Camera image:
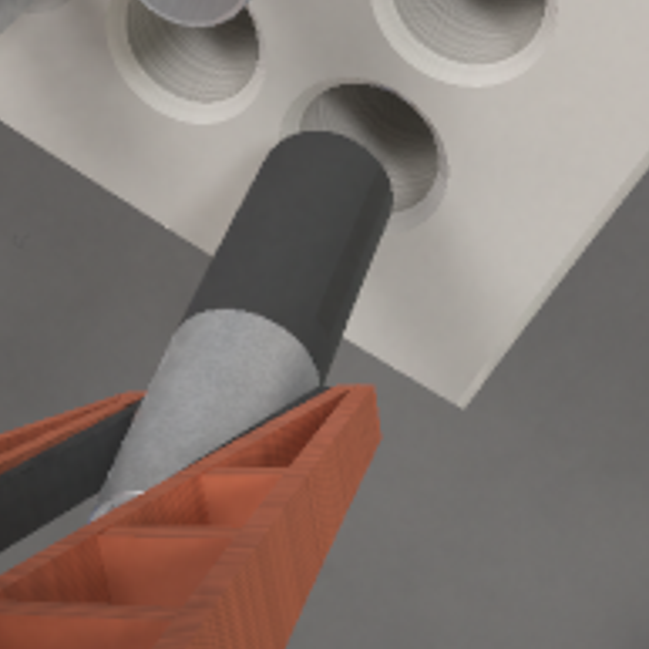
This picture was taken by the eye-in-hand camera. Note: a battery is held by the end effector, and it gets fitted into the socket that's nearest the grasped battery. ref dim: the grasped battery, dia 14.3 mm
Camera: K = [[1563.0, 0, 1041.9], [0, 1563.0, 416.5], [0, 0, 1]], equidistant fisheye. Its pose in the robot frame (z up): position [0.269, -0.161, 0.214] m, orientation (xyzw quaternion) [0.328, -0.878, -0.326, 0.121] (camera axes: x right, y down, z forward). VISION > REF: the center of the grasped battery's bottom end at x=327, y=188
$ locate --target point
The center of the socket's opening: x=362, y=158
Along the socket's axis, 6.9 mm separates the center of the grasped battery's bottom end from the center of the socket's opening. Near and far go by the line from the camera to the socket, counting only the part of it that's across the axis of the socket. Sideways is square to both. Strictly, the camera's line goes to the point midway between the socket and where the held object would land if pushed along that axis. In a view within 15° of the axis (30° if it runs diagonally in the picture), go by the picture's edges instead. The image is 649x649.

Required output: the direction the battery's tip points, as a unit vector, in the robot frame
[0.08, 0.03, -1.00]
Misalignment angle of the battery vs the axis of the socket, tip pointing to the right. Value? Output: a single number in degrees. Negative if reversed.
-5
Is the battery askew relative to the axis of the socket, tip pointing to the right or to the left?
Left
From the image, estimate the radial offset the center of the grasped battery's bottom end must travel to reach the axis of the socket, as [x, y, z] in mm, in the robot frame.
[-1.4, -0.1, 0.0]
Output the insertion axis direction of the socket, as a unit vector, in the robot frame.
[0.00, 0.00, -1.00]
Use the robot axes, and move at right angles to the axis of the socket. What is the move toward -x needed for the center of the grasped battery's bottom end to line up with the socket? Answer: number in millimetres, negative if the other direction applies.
+1
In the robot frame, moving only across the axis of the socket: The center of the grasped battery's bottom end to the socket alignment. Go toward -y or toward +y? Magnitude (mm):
0 mm
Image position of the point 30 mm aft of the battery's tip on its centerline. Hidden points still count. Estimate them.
x=237, y=387
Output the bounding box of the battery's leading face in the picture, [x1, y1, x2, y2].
[261, 128, 394, 245]
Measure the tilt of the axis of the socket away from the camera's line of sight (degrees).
39°
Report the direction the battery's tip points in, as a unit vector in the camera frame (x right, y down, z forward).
[-0.08, -0.68, 0.73]
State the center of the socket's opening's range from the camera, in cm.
16.7 cm
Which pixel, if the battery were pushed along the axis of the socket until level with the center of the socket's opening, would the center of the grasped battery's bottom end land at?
x=350, y=152
